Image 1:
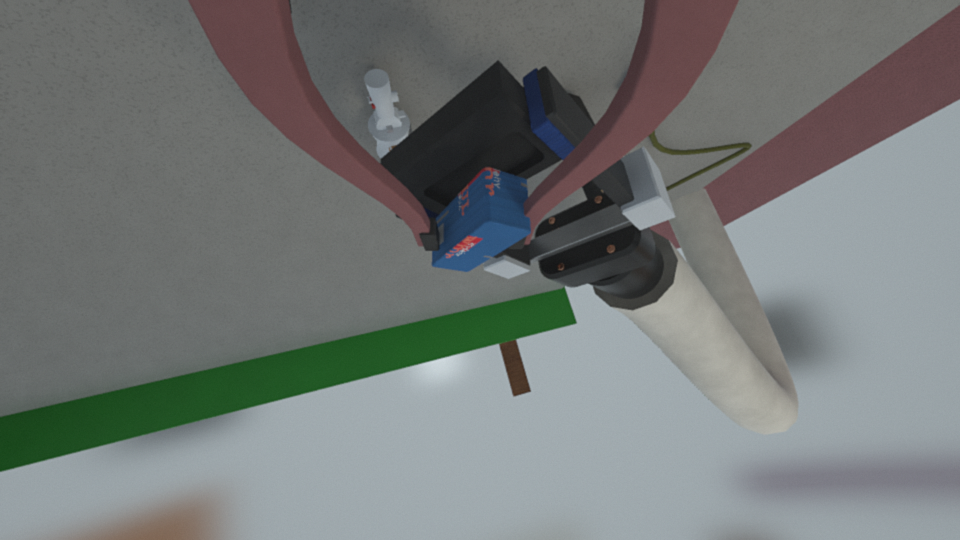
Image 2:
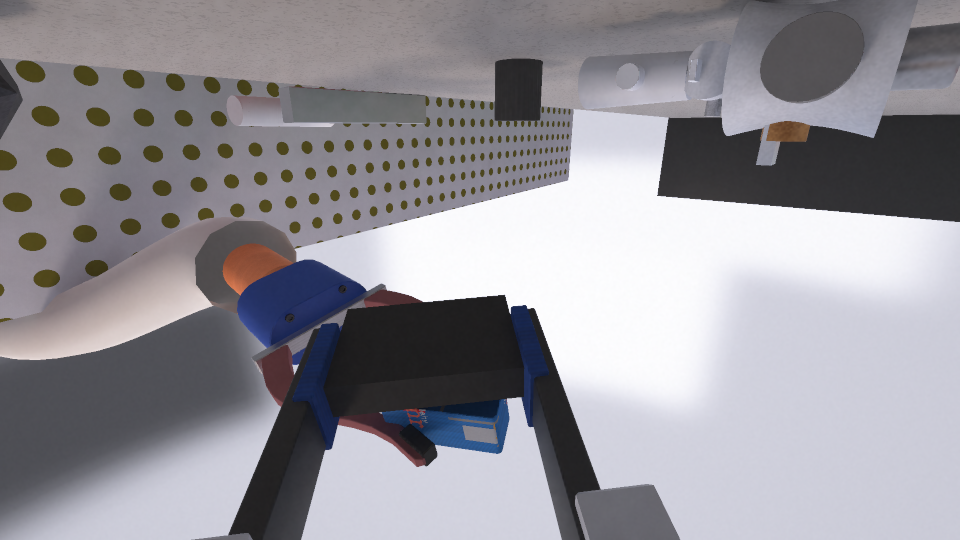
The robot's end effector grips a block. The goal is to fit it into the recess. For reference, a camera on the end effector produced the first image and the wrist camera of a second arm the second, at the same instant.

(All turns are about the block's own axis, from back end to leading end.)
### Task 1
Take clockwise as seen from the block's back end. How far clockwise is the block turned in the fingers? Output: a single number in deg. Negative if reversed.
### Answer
29

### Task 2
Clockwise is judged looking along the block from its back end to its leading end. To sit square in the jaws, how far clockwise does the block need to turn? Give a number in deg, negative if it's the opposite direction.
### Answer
-29

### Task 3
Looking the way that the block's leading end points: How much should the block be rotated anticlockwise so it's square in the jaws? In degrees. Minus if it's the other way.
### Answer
29

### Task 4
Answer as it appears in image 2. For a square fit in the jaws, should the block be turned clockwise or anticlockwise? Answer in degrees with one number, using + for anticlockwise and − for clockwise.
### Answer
-29

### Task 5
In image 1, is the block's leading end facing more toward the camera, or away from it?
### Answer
Away
